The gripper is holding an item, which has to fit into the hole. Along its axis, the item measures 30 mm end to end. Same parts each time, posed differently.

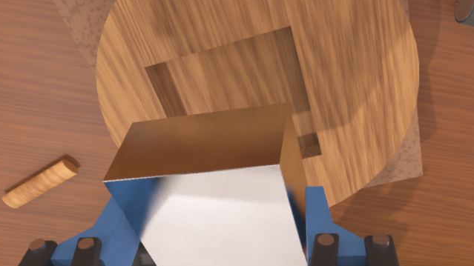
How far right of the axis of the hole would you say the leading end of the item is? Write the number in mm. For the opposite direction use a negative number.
-0.9

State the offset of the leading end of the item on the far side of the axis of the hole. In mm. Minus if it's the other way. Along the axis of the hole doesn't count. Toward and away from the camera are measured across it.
+9.0

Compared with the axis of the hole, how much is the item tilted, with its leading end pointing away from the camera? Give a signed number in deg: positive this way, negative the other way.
-8

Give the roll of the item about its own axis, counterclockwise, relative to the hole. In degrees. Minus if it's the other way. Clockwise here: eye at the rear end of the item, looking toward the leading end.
-3

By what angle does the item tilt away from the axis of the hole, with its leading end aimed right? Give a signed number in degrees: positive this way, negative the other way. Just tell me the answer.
+6

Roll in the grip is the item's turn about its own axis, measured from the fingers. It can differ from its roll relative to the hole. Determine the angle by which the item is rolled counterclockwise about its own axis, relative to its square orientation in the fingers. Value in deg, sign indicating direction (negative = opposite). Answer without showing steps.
+9

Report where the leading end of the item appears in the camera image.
[230, 173]

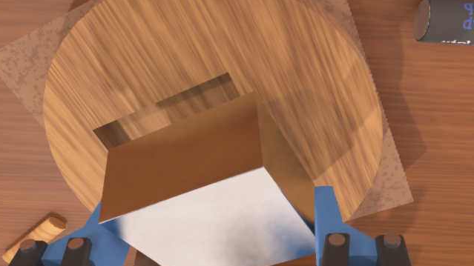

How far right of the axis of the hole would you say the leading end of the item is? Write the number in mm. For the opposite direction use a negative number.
+8.7

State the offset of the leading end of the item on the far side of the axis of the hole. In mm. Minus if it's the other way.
-7.6

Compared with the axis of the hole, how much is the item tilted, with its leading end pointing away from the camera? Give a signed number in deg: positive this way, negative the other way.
-14

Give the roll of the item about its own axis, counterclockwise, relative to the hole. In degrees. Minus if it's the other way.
0

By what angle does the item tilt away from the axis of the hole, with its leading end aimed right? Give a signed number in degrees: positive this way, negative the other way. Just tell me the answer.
-11

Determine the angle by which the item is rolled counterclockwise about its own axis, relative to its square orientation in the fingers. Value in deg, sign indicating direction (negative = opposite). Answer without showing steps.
+20

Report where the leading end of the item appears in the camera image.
[218, 167]

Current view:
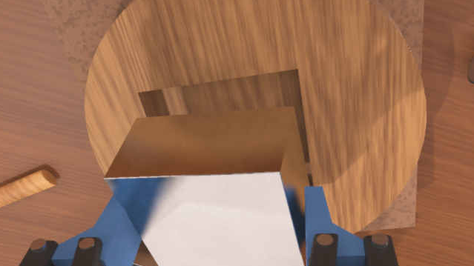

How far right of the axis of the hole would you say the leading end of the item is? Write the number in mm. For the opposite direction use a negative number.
+1.3

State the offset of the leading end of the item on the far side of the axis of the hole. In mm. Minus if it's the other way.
+2.1

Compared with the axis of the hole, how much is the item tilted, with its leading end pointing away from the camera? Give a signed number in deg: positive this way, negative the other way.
-10

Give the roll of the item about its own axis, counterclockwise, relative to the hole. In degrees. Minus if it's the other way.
+2

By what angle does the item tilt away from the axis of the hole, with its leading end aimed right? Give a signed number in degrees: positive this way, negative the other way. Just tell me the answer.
+6

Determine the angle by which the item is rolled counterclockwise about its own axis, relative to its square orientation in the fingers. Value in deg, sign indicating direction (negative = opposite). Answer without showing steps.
+8

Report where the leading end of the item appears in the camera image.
[232, 172]

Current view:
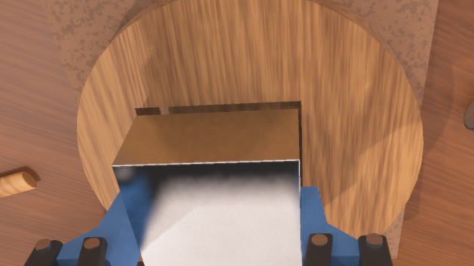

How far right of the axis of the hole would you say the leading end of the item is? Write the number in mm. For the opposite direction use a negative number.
0.0

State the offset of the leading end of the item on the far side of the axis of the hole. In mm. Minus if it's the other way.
0.0

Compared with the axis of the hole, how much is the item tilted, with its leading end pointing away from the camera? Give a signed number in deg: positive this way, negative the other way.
0

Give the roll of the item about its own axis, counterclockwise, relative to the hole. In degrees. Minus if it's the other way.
0

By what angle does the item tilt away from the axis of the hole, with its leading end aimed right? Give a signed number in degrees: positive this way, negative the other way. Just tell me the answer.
0

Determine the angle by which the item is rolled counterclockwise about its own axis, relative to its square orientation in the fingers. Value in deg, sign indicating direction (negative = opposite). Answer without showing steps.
0

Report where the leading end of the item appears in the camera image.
[225, 177]

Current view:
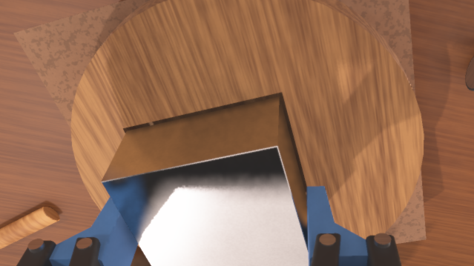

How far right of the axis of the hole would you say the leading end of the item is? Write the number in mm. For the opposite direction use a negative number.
0.0

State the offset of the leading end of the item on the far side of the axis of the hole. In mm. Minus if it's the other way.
0.0

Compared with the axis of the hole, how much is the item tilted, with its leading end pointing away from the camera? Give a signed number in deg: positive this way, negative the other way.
0

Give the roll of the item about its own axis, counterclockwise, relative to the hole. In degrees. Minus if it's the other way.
0

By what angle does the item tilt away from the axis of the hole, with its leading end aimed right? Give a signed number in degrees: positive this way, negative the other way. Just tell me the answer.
0

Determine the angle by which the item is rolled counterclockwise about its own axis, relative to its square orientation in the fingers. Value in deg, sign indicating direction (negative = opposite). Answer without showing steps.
+11

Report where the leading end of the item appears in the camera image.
[225, 177]

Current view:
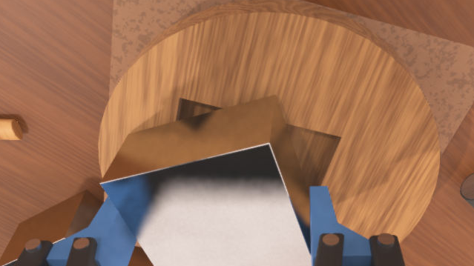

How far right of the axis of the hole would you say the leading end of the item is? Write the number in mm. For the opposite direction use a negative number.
-6.3

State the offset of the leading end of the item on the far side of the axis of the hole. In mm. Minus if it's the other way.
-2.3

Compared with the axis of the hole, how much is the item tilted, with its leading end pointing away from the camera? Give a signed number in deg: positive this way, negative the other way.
0

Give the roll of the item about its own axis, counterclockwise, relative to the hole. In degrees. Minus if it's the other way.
+33

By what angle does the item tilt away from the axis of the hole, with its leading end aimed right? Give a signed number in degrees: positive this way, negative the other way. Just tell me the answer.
+2

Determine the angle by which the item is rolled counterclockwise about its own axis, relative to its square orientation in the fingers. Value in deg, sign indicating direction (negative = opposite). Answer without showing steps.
+14

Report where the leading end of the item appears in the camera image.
[227, 177]

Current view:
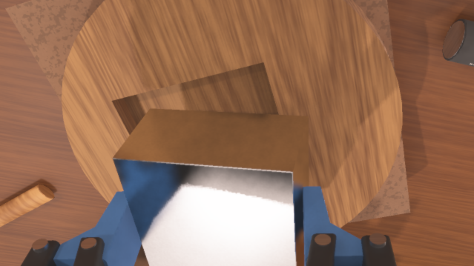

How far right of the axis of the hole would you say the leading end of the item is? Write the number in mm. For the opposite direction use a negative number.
+10.7

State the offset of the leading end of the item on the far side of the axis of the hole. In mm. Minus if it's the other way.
+2.2

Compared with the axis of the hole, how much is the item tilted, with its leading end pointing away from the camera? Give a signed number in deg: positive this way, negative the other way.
-4

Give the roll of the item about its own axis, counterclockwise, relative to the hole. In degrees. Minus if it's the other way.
-12

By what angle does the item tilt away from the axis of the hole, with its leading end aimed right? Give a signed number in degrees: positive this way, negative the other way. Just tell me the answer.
+9

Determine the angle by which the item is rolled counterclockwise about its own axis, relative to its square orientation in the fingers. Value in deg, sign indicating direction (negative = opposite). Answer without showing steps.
0

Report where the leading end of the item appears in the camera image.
[235, 176]

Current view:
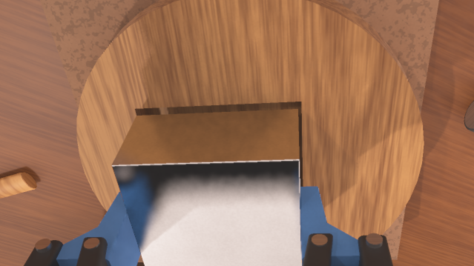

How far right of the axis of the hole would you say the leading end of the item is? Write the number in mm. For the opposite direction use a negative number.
0.0

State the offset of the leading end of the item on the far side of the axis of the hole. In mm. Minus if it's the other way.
0.0

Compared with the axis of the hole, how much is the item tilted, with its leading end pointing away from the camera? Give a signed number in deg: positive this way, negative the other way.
0

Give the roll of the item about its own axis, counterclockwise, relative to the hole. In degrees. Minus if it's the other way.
0

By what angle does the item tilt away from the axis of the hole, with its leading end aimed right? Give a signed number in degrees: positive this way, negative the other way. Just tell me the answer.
0

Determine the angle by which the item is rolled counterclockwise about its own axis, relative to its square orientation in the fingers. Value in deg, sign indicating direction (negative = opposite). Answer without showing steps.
0

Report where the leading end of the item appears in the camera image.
[225, 177]
